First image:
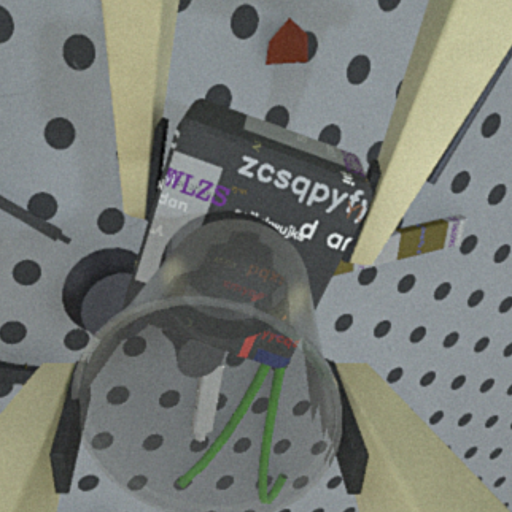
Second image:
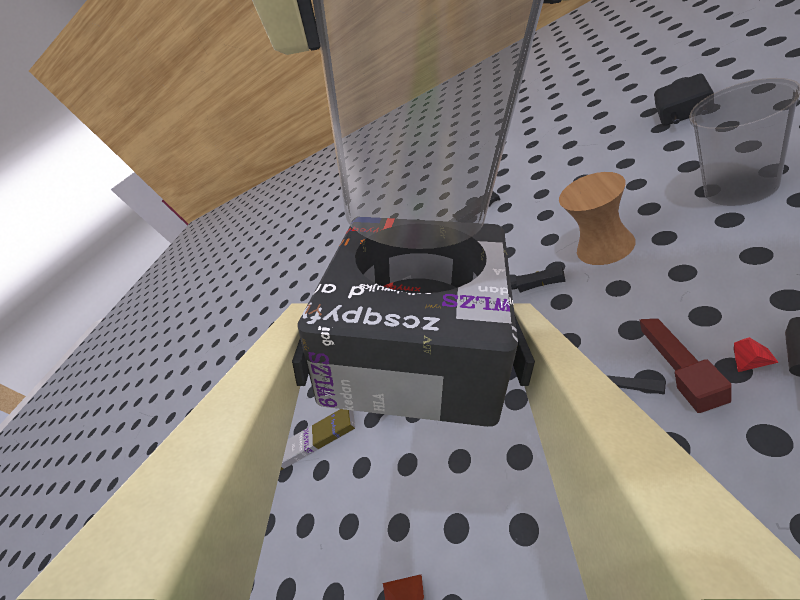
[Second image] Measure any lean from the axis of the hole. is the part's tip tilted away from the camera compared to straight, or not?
yes
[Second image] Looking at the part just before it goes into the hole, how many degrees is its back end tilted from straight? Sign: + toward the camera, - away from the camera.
+2°
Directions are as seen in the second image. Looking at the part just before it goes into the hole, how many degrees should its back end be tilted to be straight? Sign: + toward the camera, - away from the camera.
-2°
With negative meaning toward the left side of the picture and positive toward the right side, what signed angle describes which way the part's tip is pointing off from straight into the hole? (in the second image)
-2°
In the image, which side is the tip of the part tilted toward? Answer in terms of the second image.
Left
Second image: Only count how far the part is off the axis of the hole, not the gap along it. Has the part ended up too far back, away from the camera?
No
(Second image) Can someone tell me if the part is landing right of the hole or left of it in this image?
It's landing left of it.
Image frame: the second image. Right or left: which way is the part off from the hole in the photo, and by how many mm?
Left, 2 mm
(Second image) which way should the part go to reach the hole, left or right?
right
